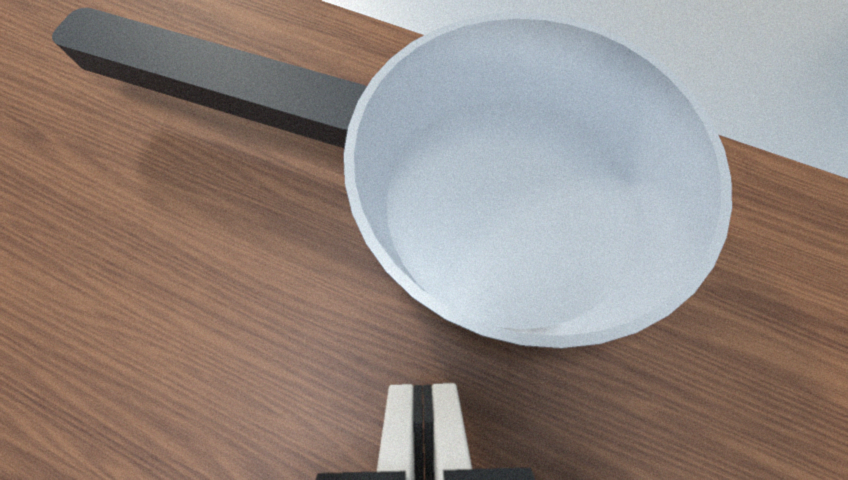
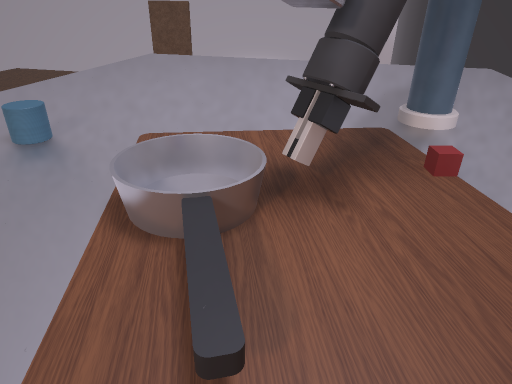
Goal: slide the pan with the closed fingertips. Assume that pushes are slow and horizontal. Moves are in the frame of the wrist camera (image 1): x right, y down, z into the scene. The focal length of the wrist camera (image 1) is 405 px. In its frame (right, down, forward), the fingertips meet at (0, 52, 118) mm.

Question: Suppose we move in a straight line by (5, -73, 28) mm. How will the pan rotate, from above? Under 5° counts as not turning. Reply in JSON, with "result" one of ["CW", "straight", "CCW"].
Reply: {"result": "CW"}

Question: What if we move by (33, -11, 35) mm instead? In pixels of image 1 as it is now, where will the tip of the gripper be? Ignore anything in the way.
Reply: (509, 348)

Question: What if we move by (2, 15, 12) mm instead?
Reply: (428, 447)

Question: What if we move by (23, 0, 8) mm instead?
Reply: (496, 407)

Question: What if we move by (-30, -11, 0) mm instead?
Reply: (318, 381)
